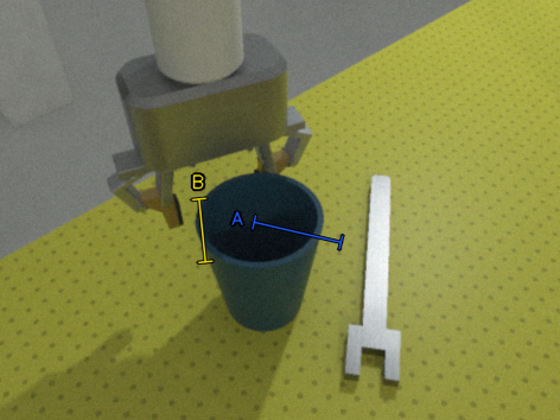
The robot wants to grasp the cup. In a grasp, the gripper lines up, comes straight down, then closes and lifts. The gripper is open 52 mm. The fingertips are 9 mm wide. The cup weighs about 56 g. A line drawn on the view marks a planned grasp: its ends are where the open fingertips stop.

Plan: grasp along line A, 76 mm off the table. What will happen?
It's held firmly, and lifts cleanly.
